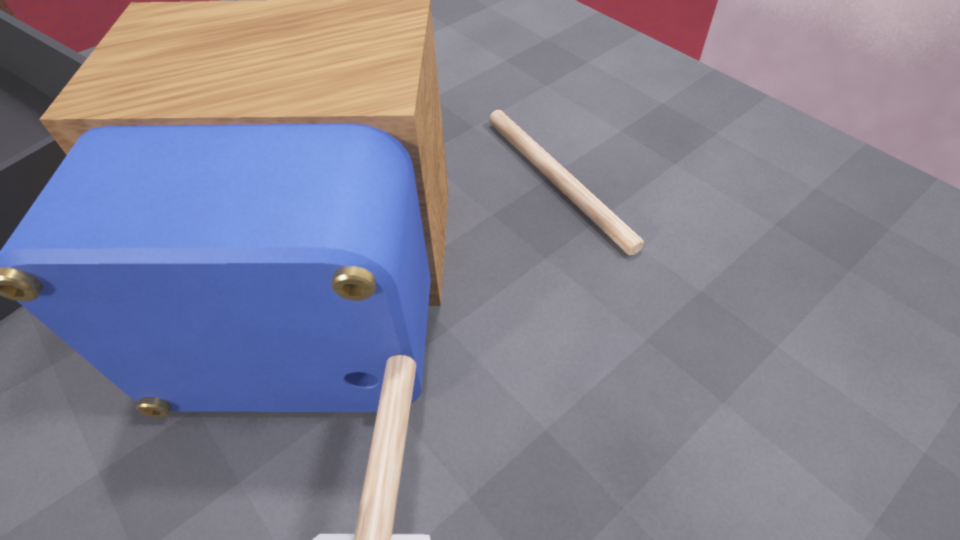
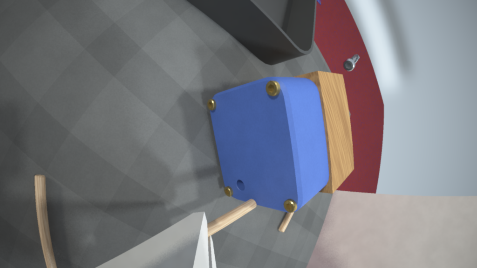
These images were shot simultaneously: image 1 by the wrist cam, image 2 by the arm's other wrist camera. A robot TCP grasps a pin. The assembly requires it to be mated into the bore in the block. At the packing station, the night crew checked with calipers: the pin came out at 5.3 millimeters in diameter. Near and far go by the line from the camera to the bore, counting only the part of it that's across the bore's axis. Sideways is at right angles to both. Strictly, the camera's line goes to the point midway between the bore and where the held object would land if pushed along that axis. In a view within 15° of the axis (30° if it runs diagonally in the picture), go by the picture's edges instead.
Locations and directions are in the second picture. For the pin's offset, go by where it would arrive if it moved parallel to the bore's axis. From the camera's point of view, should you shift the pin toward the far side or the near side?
The far side
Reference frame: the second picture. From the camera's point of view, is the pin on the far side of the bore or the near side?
The near side
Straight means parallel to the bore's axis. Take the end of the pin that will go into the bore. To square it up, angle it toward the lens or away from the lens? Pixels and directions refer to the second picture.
Toward the lens
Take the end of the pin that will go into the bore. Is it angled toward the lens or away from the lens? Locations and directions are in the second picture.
Away from the lens
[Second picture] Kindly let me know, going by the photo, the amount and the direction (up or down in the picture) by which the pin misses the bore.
Down, 11.6 mm
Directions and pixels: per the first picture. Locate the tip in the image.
x=401, y=361
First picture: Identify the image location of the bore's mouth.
x=361, y=380
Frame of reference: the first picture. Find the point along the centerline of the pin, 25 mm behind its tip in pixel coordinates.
x=378, y=501
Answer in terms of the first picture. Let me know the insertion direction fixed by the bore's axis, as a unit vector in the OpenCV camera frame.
[0.01, -0.79, 0.61]
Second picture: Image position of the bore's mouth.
x=240, y=185
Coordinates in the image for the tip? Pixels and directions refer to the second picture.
x=253, y=203
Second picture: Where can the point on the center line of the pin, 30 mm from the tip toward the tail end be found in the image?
x=209, y=229
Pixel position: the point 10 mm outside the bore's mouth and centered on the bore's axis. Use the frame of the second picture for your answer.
x=226, y=192
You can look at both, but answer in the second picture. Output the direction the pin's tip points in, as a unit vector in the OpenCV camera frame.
[0.67, -0.16, 0.72]
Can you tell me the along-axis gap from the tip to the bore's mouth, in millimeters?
0.4 mm
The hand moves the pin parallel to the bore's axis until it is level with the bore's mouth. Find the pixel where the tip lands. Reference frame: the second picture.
x=253, y=202
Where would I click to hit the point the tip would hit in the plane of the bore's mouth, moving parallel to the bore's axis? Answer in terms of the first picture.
x=402, y=360
